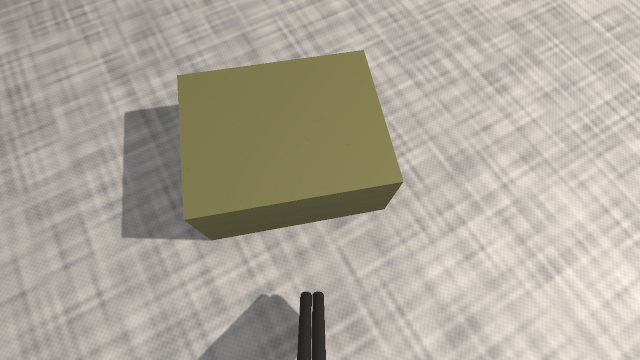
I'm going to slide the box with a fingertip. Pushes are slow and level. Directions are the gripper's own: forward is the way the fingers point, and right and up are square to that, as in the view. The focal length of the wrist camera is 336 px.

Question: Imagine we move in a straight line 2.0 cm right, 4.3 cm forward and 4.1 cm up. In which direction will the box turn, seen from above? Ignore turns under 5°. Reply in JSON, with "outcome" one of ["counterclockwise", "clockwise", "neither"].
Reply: {"outcome": "counterclockwise"}
